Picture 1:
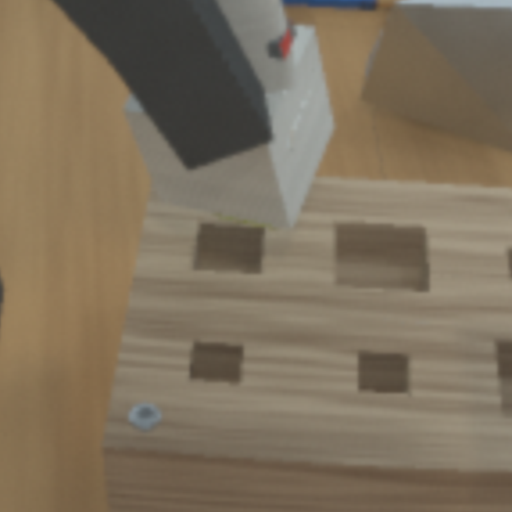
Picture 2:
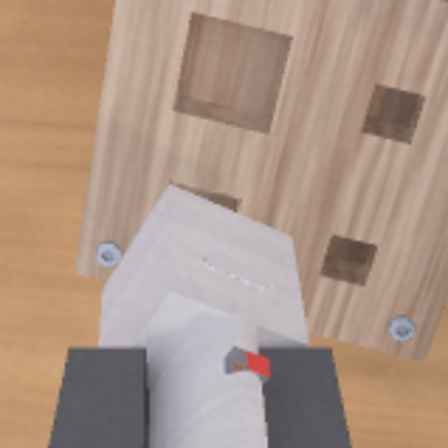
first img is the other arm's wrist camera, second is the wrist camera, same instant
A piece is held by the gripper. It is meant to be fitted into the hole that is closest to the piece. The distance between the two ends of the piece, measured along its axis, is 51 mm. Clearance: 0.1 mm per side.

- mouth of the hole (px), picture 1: (229, 245)
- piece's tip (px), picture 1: (258, 196)
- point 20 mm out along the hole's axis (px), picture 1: (231, 150)
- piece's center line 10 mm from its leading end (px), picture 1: (246, 158)
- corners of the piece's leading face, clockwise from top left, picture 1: (239, 165), (299, 177), (277, 229), (216, 216)
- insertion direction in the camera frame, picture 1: [-0.04, 0.77, 0.64]
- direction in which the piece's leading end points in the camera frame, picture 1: [0.17, 0.60, 0.78]
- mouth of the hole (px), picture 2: (198, 223)
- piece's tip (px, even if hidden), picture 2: (193, 227)
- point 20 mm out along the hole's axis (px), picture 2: (177, 278)
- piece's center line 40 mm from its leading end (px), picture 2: (202, 431)
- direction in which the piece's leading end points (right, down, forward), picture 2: [-0.03, -0.66, 0.75]
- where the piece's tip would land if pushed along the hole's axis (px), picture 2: (204, 199)
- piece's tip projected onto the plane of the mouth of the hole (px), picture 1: (255, 248)
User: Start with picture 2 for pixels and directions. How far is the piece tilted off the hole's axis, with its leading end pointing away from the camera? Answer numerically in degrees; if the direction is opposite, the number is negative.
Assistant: -10
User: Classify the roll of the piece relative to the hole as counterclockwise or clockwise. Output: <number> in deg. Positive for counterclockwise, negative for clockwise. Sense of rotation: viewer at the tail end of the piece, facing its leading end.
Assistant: -18
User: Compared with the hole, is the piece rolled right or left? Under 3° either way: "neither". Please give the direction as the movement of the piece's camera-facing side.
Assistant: right
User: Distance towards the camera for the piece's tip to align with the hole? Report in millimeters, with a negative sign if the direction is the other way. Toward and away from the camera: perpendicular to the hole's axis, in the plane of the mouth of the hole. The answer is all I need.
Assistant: -4.3
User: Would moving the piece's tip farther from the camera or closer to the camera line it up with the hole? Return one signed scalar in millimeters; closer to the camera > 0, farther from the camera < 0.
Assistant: -4.3
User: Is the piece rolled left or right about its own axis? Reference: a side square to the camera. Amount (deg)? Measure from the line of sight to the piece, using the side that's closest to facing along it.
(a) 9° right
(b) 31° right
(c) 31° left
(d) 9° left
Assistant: b
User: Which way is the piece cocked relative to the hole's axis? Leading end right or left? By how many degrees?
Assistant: left, 14°
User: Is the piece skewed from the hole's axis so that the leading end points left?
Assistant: yes
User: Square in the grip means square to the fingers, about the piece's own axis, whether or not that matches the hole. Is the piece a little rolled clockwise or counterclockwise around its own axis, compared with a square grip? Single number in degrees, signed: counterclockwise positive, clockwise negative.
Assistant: -29
